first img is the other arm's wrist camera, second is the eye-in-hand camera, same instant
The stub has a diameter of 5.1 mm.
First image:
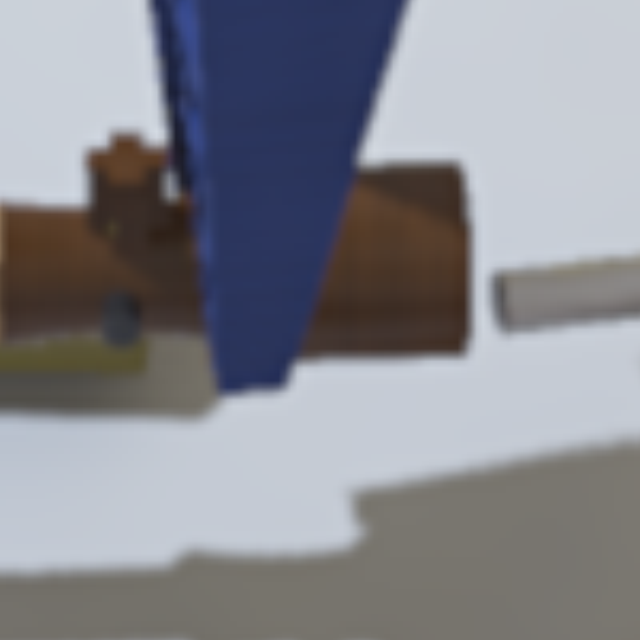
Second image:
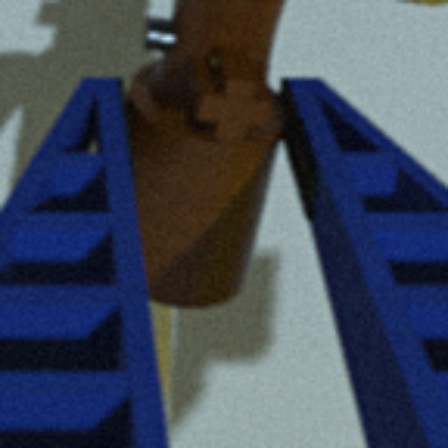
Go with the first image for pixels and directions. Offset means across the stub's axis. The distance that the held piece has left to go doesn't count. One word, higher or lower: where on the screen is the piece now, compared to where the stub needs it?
higher

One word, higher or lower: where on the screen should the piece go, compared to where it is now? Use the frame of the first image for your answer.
lower

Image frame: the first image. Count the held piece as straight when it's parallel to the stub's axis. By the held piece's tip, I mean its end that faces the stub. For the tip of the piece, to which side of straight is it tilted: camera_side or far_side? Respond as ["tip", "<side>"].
["tip", "camera_side"]

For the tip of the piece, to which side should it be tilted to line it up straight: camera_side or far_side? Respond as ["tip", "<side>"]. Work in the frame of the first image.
["tip", "far_side"]

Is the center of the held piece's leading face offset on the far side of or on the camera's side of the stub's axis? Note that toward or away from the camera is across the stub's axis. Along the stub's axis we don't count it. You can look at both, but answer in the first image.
Camera's side

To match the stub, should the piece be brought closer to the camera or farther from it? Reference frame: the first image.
Farther

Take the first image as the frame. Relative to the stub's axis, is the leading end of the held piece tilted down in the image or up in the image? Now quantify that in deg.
5 degrees down

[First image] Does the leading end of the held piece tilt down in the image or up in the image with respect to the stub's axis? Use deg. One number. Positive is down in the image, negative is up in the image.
5
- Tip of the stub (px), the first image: (495, 303)
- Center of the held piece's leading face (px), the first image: (463, 258)
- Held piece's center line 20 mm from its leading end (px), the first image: (202, 266)
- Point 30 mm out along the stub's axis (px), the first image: (109, 348)
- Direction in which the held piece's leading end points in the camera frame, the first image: [1.00, -0.03, 0.02]
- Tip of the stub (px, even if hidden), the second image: (156, 256)
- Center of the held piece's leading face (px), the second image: (173, 260)
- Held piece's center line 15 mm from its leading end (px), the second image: (199, 139)
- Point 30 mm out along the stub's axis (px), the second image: (169, 6)
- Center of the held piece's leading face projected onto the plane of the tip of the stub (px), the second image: (172, 279)
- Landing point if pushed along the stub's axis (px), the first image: (493, 255)

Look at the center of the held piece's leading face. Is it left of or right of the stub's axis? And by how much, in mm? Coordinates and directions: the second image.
2 mm right
